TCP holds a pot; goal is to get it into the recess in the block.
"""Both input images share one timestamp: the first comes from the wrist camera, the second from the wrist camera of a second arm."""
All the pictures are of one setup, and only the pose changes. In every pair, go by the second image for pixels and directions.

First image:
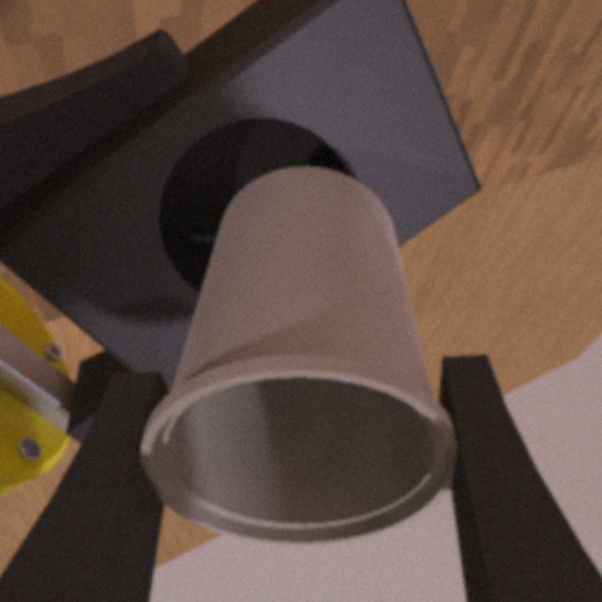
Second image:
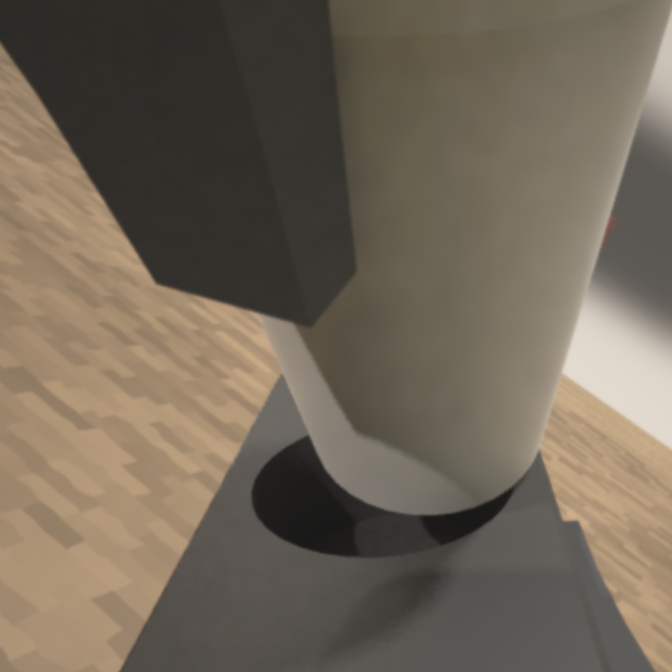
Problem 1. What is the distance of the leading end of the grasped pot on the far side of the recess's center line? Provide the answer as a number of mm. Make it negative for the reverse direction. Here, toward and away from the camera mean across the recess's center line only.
3.5

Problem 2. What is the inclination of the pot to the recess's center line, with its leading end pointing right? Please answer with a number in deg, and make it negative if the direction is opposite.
1

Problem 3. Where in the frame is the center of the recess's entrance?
[385, 474]

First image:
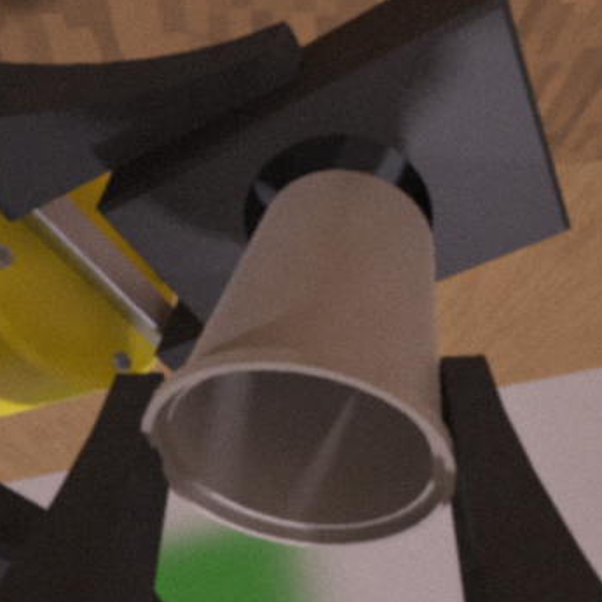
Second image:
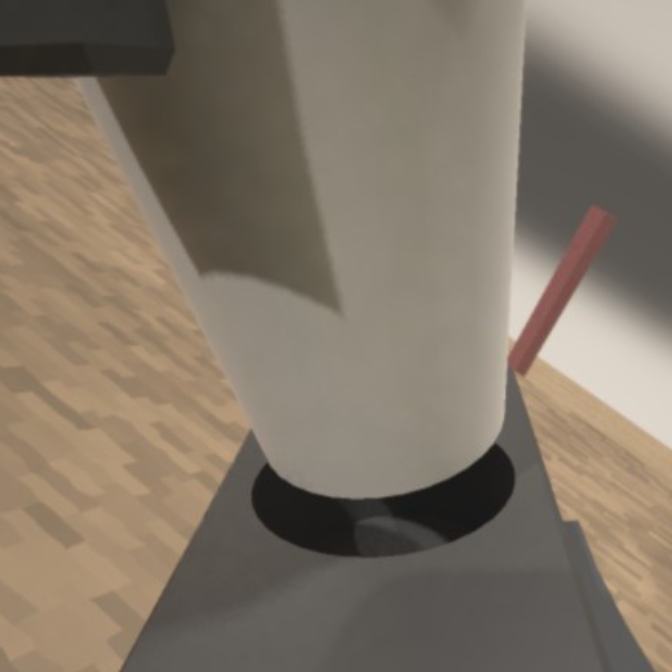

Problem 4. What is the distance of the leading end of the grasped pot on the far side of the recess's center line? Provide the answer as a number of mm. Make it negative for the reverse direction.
0.9

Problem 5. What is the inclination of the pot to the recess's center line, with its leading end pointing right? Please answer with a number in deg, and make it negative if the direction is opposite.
5

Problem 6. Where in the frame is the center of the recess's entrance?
[385, 474]
